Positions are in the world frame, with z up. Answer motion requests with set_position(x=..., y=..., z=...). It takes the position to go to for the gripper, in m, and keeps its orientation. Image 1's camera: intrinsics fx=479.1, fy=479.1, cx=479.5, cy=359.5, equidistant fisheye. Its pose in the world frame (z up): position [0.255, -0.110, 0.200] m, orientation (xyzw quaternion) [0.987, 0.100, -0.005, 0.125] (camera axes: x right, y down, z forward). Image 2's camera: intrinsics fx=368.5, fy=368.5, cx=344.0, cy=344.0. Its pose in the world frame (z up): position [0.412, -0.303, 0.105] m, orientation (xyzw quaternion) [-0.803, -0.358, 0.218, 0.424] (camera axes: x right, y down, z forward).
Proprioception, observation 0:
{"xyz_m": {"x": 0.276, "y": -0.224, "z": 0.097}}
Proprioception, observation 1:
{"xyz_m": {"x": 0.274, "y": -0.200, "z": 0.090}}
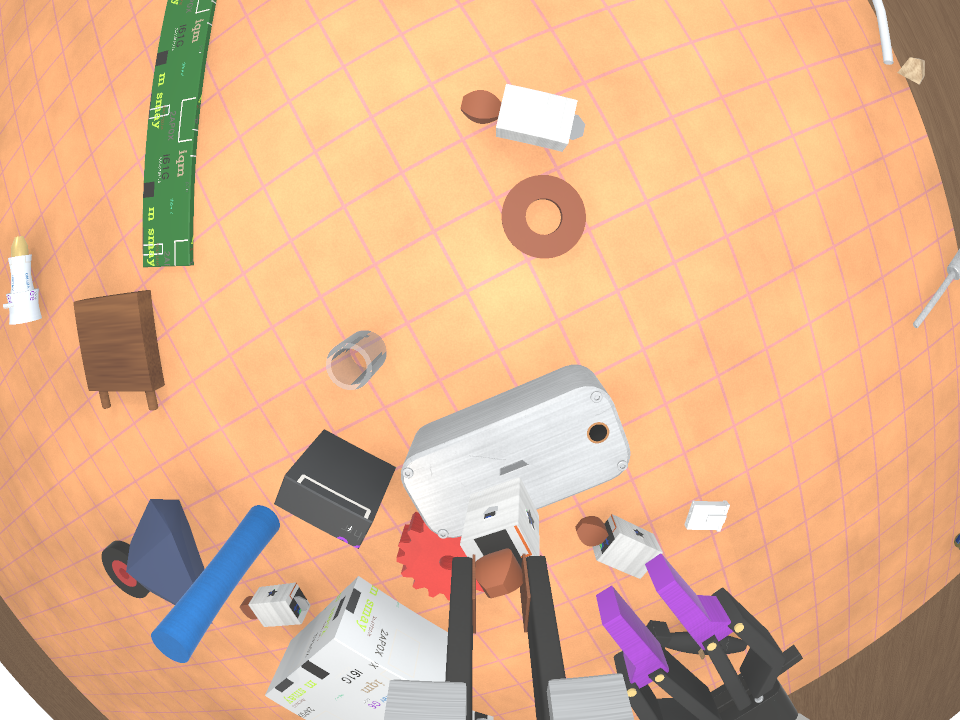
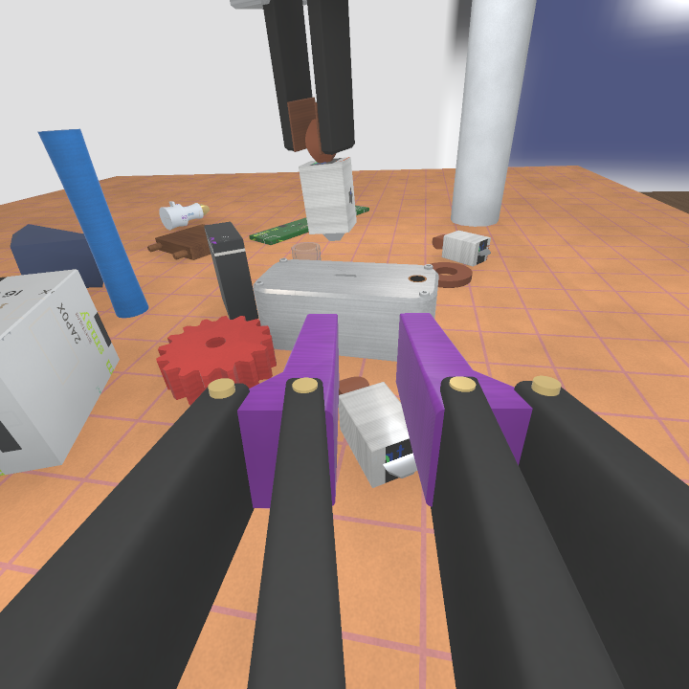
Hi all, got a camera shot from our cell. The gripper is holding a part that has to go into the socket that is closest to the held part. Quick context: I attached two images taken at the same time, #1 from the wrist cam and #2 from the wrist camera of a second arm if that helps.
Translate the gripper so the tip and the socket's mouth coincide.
set_position(x=0.276, y=-0.197, z=0.072)
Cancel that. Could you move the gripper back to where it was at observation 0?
set_position(x=0.276, y=-0.224, z=0.097)
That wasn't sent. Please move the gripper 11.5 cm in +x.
set_position(x=0.389, y=-0.200, z=0.090)
